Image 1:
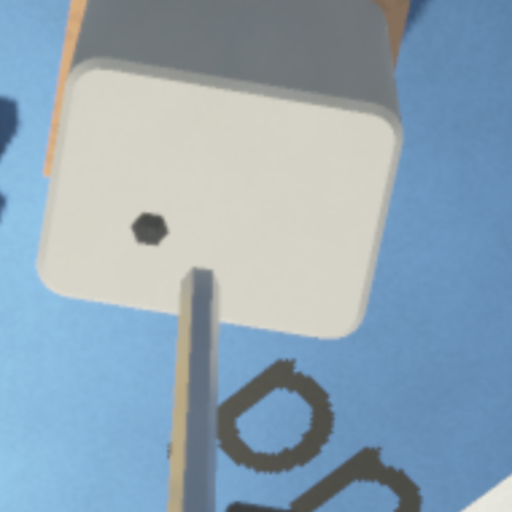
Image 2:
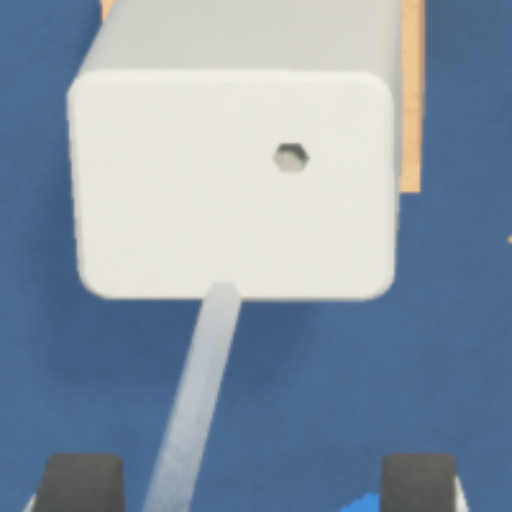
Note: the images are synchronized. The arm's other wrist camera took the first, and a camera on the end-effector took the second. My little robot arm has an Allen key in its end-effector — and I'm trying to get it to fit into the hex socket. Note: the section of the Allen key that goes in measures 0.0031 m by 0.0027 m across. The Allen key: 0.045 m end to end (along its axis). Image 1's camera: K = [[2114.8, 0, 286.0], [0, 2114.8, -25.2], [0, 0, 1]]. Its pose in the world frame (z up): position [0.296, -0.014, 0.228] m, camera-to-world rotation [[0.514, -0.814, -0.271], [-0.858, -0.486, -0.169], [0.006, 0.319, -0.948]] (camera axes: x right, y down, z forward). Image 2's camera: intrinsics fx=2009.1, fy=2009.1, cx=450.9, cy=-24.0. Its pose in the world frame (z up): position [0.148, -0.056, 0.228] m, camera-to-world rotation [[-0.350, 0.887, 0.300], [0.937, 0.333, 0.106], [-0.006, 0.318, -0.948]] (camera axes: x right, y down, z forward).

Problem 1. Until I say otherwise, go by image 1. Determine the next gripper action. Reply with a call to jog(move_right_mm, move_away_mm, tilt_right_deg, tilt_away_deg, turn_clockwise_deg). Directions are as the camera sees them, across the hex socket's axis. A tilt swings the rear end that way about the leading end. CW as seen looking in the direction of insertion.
jog(-4.6, 4.3, -1, 0, 0)

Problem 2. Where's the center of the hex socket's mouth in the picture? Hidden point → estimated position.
(149, 229)

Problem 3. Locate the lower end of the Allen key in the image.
(200, 282)

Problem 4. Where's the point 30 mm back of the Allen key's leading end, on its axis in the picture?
(192, 494)

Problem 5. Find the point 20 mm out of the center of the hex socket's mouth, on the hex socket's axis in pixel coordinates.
(135, 340)

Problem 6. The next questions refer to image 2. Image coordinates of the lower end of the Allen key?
(223, 295)

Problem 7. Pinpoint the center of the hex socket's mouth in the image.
(290, 158)

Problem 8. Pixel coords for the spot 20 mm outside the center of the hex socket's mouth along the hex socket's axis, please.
(270, 257)

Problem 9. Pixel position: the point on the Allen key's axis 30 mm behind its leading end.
(167, 500)

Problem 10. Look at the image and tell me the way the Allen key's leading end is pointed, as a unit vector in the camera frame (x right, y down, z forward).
[0.02, -0.32, 0.95]

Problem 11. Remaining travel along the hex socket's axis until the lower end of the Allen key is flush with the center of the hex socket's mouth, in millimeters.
17.7 mm

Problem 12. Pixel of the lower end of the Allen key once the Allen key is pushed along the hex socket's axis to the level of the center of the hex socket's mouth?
(245, 204)

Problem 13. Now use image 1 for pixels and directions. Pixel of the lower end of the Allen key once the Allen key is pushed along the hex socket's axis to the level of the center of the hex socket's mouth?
(206, 189)
